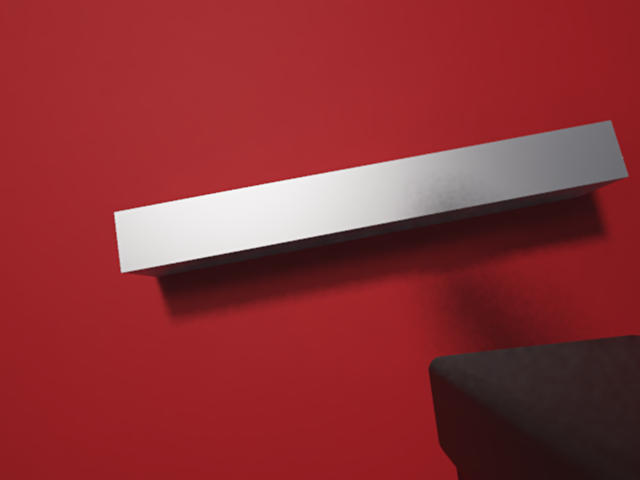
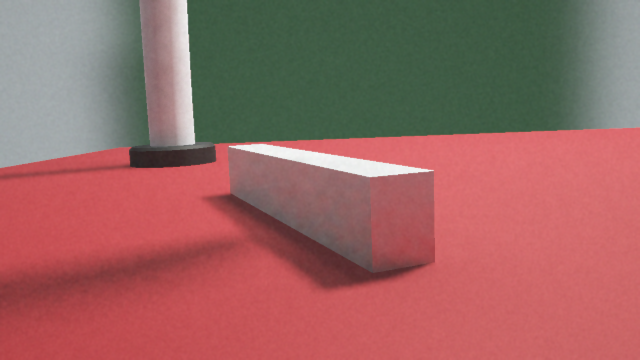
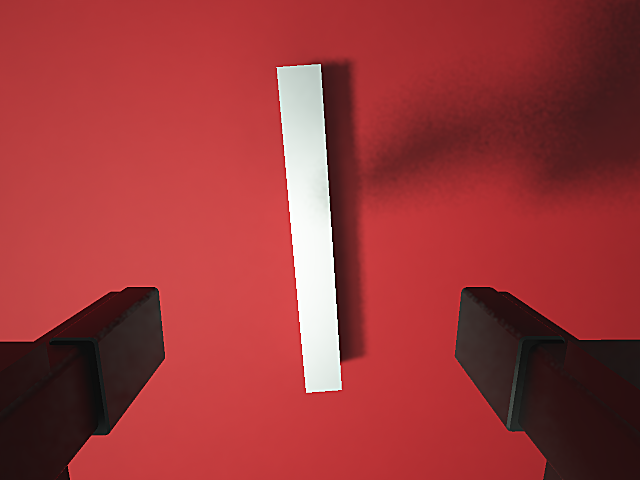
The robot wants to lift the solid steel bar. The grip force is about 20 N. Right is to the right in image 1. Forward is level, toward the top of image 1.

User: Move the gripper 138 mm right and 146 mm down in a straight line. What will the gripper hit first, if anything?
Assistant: The table
